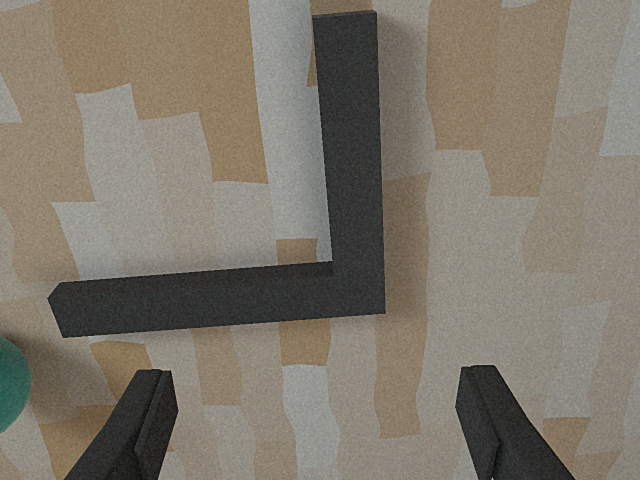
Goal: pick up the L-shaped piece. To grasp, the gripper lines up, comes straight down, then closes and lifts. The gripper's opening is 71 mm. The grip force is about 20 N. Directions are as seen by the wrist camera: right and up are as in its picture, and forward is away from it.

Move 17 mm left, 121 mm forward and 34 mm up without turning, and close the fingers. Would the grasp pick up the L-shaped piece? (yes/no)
no

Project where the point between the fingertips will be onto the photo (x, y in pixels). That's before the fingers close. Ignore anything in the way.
[283, 245]

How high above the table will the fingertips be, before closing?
10 mm

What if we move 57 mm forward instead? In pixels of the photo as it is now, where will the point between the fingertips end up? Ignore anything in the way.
[317, 343]

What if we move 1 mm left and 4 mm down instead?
[312, 404]
